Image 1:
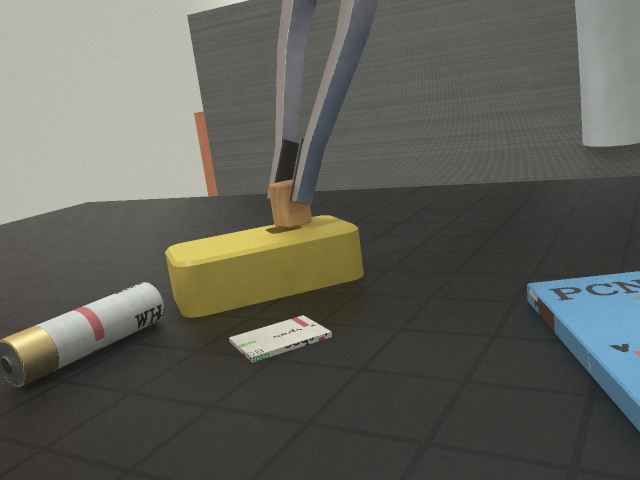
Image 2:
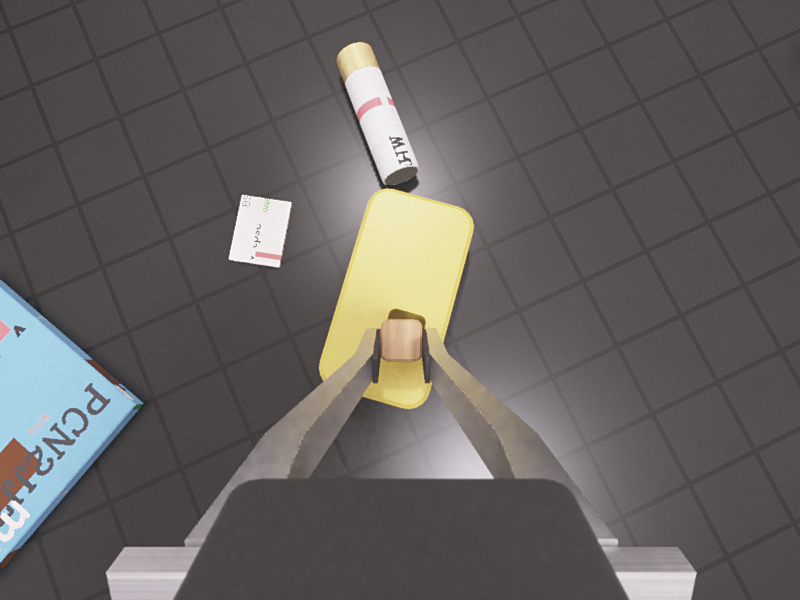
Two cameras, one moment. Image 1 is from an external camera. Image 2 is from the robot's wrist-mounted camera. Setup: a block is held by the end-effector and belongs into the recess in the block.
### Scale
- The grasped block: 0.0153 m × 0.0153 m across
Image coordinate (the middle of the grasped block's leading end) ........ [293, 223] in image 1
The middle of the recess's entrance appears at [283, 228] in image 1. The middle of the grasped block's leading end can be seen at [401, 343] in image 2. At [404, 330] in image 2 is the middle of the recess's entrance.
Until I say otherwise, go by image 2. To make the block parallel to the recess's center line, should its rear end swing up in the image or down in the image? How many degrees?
0 deg
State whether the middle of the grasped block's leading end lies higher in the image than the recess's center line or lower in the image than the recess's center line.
lower
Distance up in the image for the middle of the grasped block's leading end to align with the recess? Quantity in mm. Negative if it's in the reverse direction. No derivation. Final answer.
+5.4
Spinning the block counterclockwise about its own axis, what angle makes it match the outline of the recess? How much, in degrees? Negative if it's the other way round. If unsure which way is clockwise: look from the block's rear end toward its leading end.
-16
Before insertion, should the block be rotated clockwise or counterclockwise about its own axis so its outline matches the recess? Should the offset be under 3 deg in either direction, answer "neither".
clockwise
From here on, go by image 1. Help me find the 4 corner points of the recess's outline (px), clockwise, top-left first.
[263, 229], [293, 223], [303, 228], [272, 234]
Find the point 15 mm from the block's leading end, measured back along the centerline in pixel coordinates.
[289, 194]
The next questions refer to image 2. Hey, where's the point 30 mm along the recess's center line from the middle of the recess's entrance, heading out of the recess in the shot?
[404, 323]
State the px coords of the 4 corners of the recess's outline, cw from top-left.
[390, 306], [427, 317], [417, 354], [380, 343]
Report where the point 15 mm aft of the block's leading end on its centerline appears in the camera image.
[401, 341]
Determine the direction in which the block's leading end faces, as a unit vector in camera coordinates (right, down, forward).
[0.00, 0.13, 0.99]
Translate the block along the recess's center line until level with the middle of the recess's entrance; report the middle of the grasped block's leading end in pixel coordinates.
[401, 343]
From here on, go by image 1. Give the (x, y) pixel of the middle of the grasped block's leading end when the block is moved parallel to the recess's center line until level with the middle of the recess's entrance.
[293, 226]
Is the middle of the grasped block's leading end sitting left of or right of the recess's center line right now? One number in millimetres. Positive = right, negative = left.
+5.2
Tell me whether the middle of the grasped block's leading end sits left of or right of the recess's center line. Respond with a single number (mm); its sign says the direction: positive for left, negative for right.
-5.2
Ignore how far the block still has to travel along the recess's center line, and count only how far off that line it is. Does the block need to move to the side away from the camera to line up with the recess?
No
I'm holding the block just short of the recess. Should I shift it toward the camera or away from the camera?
I should shift it toward the camera.
